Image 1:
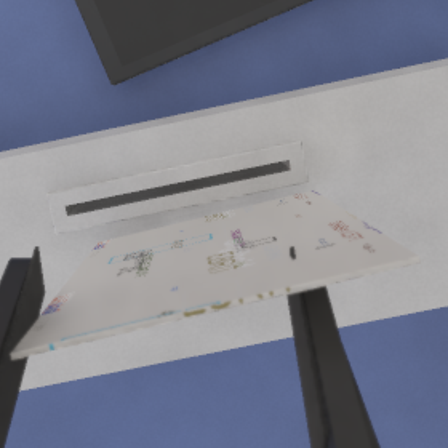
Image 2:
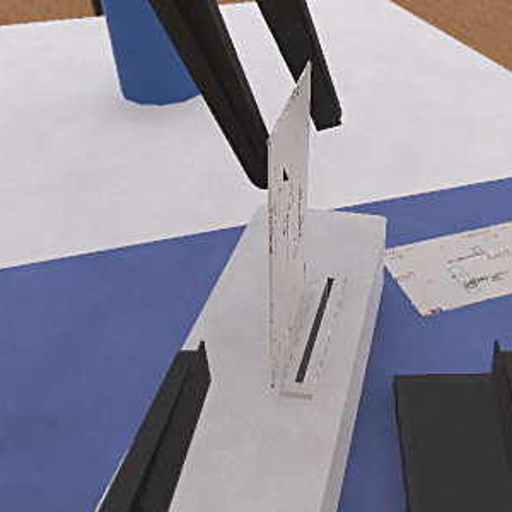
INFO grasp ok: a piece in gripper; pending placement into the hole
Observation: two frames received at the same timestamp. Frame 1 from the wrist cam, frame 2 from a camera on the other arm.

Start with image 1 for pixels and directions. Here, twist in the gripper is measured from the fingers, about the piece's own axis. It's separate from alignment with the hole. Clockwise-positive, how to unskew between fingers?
+14°

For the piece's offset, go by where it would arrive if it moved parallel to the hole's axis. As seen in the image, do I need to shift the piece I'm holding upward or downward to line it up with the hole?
upward

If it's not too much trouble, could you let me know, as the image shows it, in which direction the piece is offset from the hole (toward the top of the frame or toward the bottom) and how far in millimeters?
Toward the bottom of the frame, 7.3 mm

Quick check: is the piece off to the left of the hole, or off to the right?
It's off to the right.

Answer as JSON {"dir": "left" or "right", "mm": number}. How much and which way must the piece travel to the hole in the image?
{"dir": "left", "mm": 6.8}

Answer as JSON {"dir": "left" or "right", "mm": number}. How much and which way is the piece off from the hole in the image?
{"dir": "right", "mm": 6.8}

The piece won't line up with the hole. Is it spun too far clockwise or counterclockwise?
It's spun 2° too far counterclockwise.

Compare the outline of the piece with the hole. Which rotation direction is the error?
Counterclockwise

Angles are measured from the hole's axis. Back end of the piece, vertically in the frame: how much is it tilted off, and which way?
3°, up

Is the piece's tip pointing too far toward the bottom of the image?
Yes
